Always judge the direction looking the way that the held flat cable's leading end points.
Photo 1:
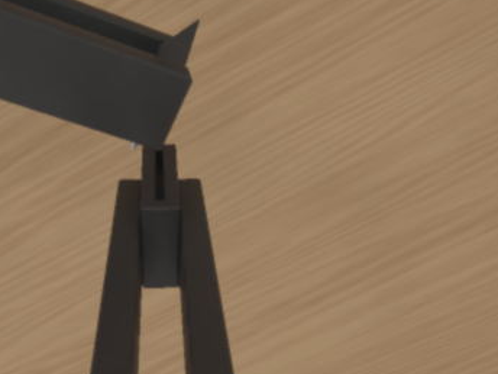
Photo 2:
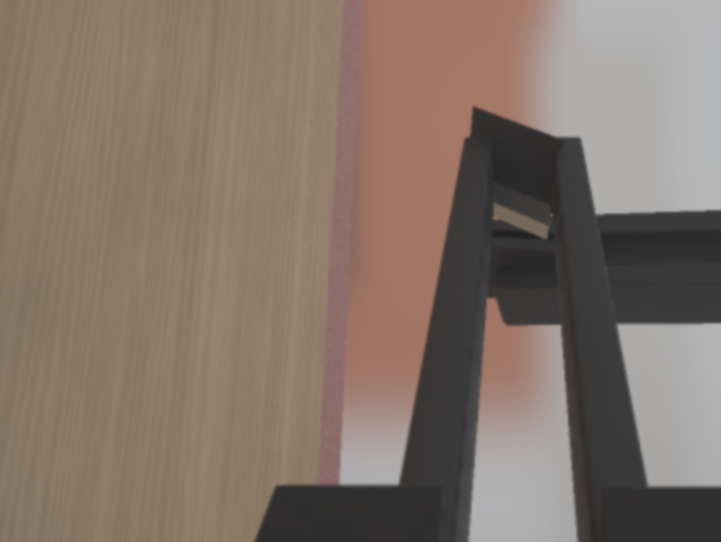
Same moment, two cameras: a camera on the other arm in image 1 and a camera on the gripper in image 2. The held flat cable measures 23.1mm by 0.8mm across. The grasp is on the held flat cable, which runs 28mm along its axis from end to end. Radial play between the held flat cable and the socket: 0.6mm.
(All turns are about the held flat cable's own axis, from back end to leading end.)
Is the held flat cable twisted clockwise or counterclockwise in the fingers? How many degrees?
clockwise, 28 degrees
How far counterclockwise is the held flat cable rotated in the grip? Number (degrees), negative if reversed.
-28
